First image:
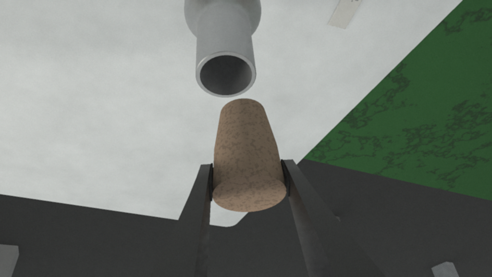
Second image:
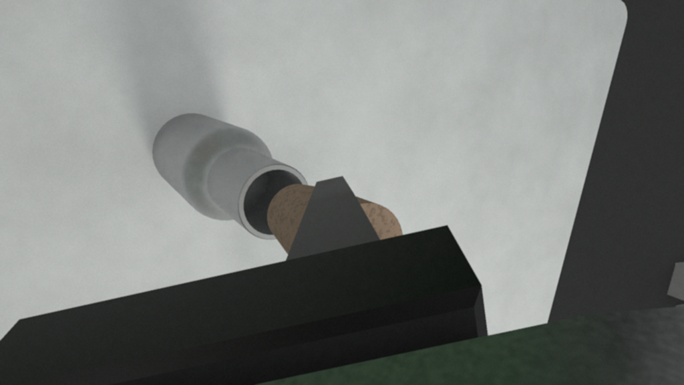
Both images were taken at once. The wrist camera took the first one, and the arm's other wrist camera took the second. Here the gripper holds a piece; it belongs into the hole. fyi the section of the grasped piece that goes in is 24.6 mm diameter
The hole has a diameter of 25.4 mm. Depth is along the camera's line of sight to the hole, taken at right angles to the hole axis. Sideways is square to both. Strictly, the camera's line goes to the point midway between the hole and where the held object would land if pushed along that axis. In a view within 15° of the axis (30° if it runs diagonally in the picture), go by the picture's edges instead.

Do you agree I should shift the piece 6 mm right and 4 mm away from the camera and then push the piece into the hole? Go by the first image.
No. That move goes the wrong way. Move the piece 6 mm left and 4 mm away from the camera. Then slide it straight in.
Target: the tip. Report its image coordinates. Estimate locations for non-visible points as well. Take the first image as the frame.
(242, 114)
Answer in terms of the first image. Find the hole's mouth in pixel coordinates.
(226, 76)
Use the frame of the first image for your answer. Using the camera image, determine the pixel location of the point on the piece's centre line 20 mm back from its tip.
(245, 152)
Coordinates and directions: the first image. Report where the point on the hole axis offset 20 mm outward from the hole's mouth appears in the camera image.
(227, 106)
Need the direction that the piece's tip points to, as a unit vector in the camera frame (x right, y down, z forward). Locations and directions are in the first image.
[-0.07, -0.78, 0.63]
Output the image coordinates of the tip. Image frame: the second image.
(295, 213)
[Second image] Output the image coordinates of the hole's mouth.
(275, 202)
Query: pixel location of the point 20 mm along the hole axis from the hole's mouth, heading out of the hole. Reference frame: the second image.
(299, 216)
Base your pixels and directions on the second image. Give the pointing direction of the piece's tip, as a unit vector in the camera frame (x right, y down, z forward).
[-0.51, -0.23, 0.83]
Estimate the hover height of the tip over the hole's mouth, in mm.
30
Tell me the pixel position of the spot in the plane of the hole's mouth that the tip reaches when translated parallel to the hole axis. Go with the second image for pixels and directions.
(260, 192)
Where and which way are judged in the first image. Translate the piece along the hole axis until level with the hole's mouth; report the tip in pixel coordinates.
(238, 68)
